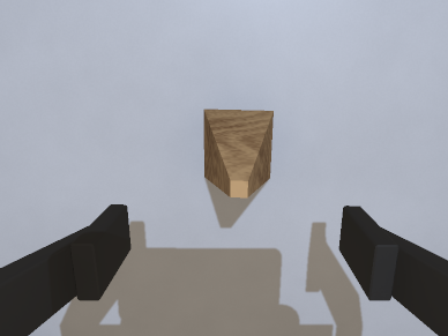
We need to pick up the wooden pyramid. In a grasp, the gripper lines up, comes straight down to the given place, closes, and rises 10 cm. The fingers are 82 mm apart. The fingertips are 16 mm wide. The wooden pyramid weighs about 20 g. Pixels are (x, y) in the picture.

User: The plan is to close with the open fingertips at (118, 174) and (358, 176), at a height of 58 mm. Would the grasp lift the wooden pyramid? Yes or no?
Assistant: Yes
